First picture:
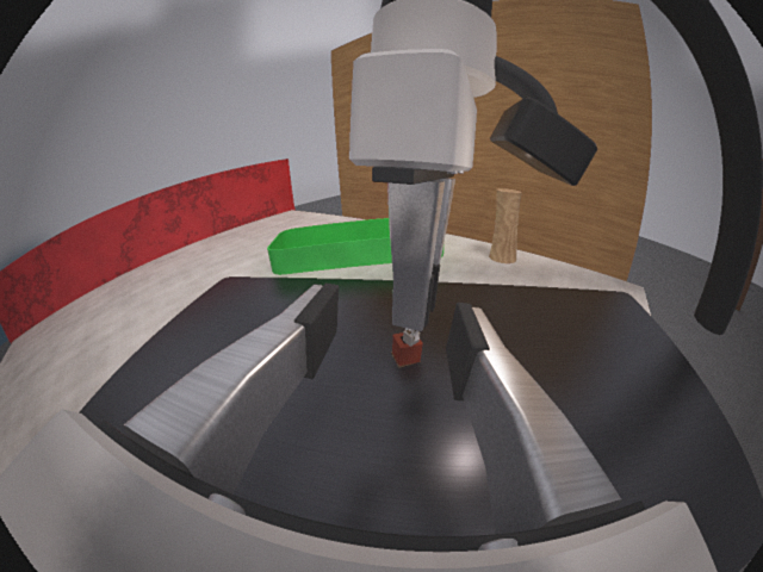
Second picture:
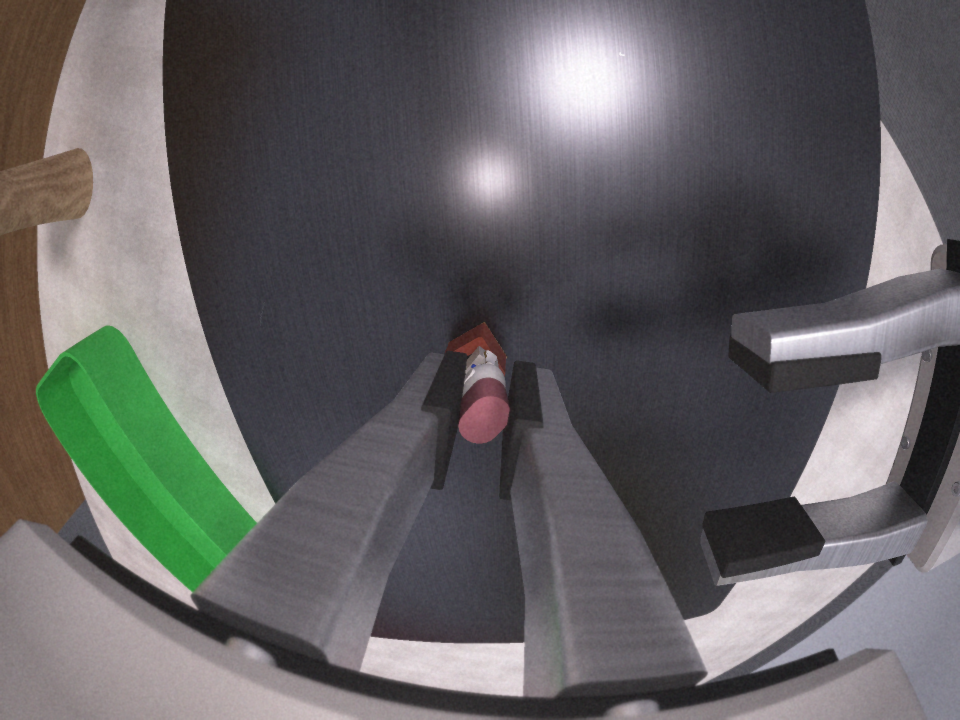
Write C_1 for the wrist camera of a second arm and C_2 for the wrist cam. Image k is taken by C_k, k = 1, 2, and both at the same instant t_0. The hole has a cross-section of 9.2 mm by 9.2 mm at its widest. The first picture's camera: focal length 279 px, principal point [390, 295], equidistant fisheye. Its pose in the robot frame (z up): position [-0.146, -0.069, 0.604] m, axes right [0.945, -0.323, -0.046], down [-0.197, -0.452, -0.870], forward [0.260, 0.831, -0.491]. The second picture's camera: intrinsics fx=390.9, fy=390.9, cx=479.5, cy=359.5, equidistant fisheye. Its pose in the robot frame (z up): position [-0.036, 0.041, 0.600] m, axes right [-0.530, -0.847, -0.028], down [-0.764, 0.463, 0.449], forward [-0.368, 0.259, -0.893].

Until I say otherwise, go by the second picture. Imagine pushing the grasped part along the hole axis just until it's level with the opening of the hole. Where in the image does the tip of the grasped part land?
[481, 360]
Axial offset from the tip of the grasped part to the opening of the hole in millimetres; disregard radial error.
0.7 mm
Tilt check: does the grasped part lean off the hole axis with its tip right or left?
left
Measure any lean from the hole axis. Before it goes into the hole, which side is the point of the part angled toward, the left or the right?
It's angled toward the left.
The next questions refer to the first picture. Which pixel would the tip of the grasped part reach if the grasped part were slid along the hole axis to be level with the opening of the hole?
[410, 342]
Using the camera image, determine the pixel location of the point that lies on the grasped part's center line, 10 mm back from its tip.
[411, 330]
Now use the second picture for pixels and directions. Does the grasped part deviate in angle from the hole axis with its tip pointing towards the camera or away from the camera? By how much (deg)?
1 deg away
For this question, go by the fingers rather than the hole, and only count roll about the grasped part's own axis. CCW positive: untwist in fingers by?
+31°
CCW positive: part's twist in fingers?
-31°
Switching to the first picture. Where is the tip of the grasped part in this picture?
[410, 341]
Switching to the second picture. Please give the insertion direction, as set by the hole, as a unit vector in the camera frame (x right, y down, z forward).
[0.08, -0.37, 0.92]
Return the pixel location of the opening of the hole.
[473, 366]
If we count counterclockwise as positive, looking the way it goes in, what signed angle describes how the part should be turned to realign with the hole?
-20°
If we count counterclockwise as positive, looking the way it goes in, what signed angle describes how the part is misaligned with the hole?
20°
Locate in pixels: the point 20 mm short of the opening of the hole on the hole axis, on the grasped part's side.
[467, 392]
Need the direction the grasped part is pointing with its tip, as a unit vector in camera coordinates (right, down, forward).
[-0.02, -0.37, 0.93]
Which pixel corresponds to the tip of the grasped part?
[480, 360]
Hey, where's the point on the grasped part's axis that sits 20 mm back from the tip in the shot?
[482, 385]
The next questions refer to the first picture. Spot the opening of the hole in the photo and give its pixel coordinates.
[407, 339]
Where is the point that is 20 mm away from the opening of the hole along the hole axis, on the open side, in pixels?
[410, 316]
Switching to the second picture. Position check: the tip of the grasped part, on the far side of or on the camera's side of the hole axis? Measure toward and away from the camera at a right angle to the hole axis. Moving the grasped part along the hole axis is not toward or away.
camera's side
